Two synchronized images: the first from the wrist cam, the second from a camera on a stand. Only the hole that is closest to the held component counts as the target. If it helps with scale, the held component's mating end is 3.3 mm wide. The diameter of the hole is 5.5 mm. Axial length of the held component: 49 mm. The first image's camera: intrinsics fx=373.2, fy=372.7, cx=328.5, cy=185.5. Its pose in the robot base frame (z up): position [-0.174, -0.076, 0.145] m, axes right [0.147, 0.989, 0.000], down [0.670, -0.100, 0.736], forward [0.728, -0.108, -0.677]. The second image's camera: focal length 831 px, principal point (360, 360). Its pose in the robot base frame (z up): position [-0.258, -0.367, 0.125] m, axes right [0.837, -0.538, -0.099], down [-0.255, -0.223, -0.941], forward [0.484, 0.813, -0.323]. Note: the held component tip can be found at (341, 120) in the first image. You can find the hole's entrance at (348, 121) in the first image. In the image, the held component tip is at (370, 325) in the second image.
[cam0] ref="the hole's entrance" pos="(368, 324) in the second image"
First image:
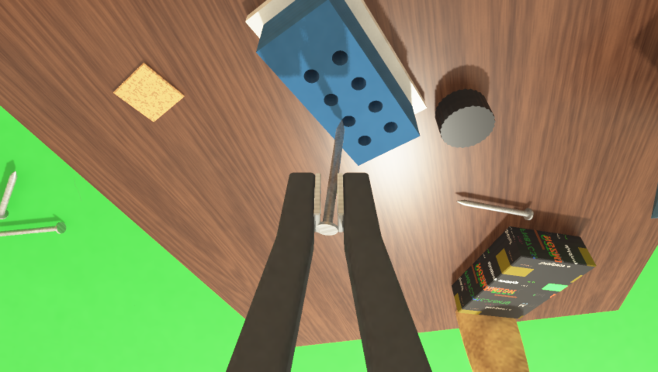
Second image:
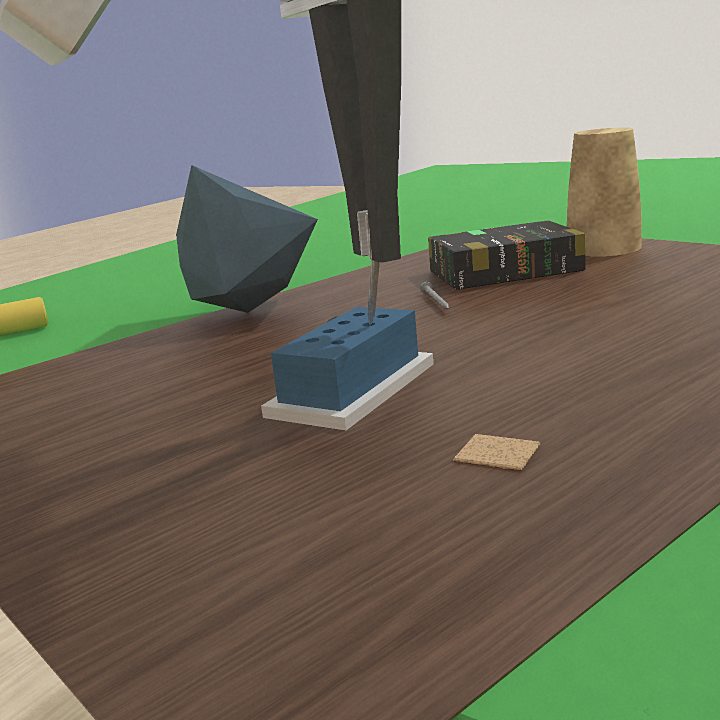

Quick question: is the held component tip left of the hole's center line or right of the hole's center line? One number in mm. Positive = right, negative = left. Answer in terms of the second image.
0.6
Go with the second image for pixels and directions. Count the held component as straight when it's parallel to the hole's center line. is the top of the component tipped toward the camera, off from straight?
yes
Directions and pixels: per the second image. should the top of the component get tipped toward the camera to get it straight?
no
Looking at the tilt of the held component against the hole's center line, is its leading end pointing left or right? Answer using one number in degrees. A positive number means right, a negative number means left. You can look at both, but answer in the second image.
-10
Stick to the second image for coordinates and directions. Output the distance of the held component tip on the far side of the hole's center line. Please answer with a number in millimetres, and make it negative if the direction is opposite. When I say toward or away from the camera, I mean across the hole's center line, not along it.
-2.8
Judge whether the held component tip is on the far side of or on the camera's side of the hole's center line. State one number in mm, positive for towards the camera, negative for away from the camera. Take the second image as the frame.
2.8
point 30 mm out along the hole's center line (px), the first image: (351, 175)
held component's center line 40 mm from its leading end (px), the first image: (329, 206)
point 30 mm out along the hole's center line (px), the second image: (361, 254)
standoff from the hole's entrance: 0.2 mm
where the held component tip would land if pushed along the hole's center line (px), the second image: (370, 326)
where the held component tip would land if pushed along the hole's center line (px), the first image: (341, 120)
